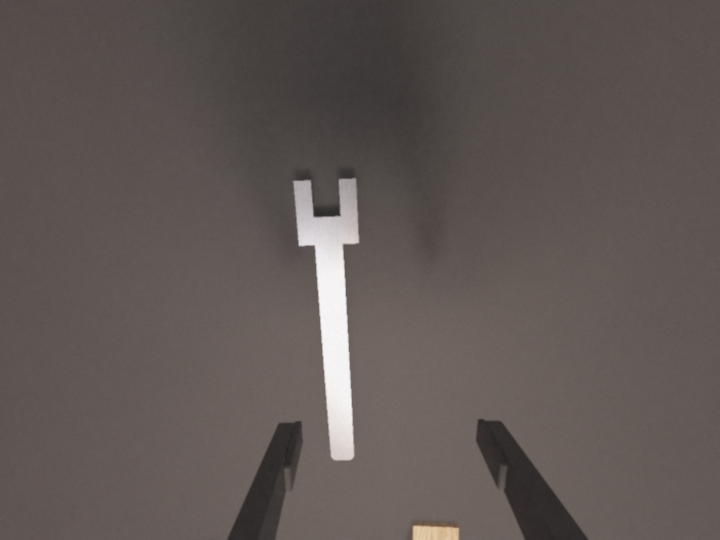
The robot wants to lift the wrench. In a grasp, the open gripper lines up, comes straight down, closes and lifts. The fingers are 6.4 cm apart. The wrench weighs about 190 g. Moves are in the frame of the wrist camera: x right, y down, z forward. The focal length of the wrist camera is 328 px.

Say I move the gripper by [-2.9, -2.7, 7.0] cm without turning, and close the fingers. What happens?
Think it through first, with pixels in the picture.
Open fingertips: [274, 325] and [384, 323]
Their height above the table: 0.4 cm
Way in: clear.
The fingers overlap it by 0.4 cm from their tips.
Width at the pads: 1.4 cm
Once gripped, the pads press on it head-on.
Weight: about 190 g
Center of mass: [334, 320], 0.3 cm horizontally from the middle of where it's gripped
The pads can hold that.
Answer: It's held firmly, and lifts cleanly.

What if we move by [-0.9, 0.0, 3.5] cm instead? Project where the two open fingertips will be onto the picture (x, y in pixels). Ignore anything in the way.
[295, 395] and [430, 393]

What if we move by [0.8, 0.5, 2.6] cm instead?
[330, 414] and [473, 413]

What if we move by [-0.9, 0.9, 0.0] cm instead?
[277, 457] and [450, 455]

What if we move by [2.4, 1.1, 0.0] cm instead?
[368, 461] and [542, 459]
